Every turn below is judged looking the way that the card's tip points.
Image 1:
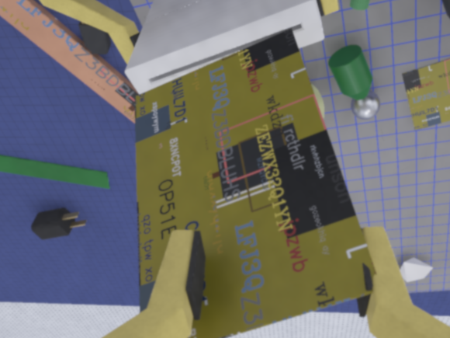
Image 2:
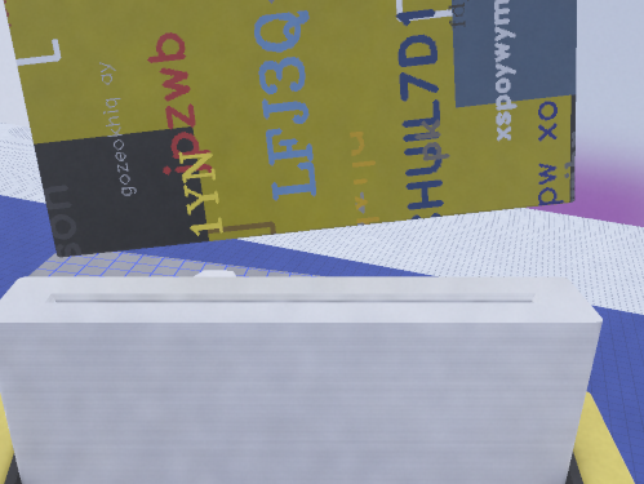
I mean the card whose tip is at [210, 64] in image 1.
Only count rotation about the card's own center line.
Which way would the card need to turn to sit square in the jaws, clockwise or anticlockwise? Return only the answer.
Clockwise
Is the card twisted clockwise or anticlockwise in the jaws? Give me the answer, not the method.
Anticlockwise
